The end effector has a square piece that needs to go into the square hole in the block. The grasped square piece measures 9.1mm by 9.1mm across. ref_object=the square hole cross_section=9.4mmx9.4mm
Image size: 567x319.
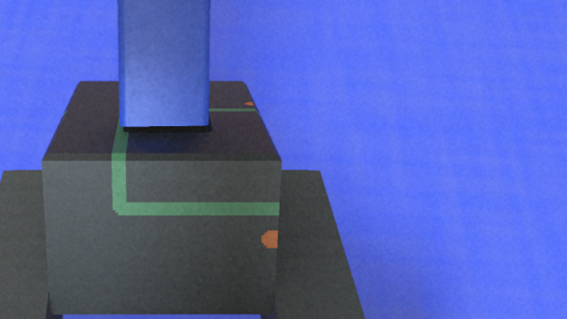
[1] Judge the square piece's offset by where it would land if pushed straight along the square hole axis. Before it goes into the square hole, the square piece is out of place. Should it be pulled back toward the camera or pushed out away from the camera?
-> Pushed out

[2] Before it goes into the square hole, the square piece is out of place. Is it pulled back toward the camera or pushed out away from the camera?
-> Pulled back

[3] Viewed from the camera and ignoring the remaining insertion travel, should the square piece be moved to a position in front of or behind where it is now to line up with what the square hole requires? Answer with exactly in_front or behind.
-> behind

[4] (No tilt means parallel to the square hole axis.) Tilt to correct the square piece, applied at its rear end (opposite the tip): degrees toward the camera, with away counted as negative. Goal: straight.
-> 4°

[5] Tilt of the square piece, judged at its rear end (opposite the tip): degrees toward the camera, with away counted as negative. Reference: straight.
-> -4°

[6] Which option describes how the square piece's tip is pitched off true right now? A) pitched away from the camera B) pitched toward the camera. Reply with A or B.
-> B
